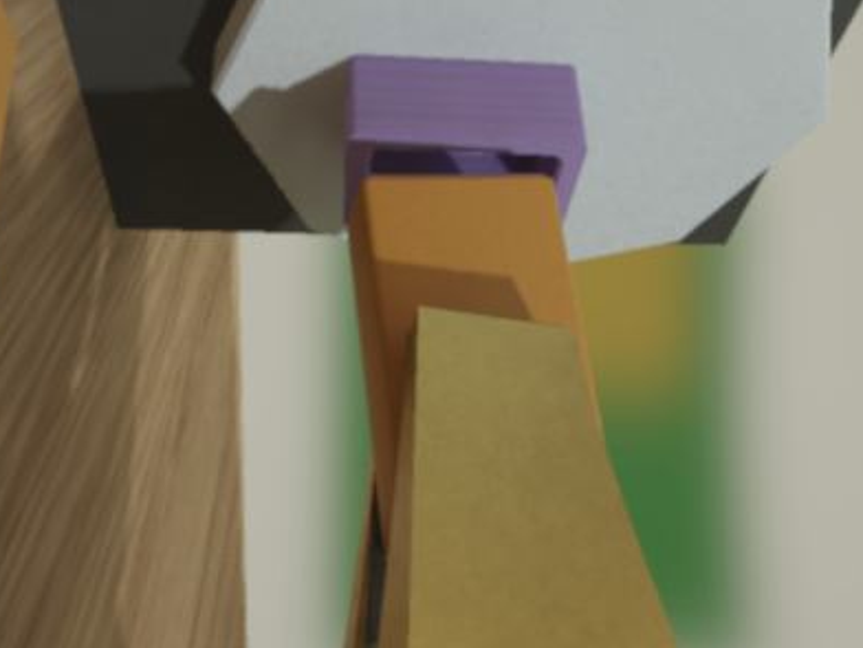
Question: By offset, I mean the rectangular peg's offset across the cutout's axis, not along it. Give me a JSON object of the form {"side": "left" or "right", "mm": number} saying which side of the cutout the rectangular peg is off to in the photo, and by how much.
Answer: {"side": "left", "mm": 1.8}

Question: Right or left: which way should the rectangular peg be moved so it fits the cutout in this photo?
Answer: right

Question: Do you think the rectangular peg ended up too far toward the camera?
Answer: Yes

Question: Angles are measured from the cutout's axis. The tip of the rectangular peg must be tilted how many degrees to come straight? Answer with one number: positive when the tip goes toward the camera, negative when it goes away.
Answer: -12°

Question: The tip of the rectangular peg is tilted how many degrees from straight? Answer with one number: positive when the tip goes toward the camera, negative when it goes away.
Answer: +12°

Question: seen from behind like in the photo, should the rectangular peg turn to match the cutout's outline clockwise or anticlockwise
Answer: anticlockwise

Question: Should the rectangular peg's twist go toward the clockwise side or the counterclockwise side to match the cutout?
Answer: counterclockwise

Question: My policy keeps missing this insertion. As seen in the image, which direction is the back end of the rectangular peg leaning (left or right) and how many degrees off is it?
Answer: Right, 5 degrees

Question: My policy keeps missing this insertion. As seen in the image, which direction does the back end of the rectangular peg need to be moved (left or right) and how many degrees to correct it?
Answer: Left, 5 degrees
